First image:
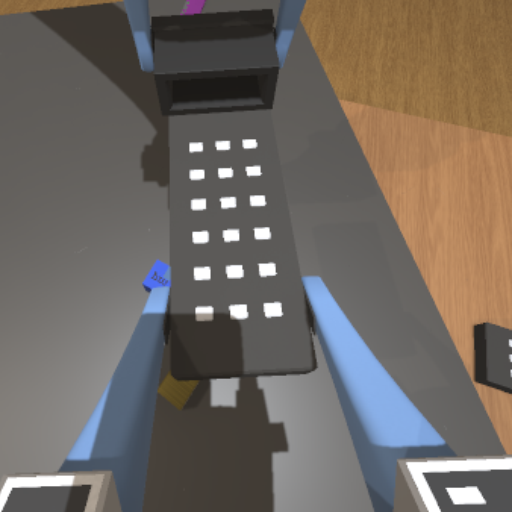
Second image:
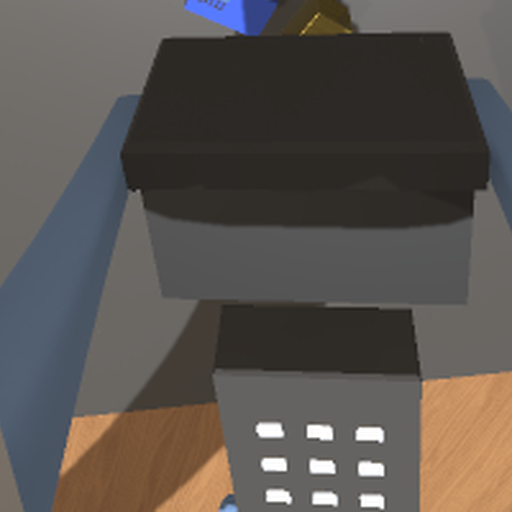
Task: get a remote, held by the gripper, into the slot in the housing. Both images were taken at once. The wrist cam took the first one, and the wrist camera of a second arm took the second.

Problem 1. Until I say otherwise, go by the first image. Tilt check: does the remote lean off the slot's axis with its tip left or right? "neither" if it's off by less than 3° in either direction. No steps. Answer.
neither

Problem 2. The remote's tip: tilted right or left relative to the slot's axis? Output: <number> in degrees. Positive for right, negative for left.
0

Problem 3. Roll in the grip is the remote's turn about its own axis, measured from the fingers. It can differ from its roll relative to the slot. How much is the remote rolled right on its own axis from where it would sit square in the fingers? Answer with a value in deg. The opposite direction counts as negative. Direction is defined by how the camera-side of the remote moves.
3

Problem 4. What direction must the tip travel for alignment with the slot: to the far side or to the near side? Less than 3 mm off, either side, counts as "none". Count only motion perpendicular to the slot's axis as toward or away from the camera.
Far side

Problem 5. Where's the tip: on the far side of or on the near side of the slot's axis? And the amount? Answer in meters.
Near side, 0.0058 m

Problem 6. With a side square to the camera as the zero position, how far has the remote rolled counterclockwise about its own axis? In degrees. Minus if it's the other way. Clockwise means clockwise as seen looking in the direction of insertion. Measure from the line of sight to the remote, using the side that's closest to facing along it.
-3

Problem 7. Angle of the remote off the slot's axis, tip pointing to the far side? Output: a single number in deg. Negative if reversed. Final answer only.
0

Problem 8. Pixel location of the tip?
x=219, y=123

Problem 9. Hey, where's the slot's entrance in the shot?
x=216, y=93

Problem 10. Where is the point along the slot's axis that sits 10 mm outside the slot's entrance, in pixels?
x=218, y=109

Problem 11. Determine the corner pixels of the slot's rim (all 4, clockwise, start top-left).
x=168, y=82, x=265, y=76, x=261, y=102, x=172, y=108

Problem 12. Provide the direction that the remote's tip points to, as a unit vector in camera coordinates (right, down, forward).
[-0.05, -0.85, 0.52]

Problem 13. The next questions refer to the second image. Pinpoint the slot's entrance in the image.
x=311, y=235

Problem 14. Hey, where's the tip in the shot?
x=315, y=338

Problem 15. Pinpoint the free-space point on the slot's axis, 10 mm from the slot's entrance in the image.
x=313, y=271

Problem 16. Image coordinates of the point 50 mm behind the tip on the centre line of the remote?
x=326, y=479

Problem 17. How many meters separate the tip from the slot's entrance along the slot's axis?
0.0221 m

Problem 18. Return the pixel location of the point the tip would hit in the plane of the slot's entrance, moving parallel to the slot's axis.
x=309, y=261

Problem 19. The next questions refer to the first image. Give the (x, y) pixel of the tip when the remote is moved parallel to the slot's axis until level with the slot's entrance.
x=216, y=84
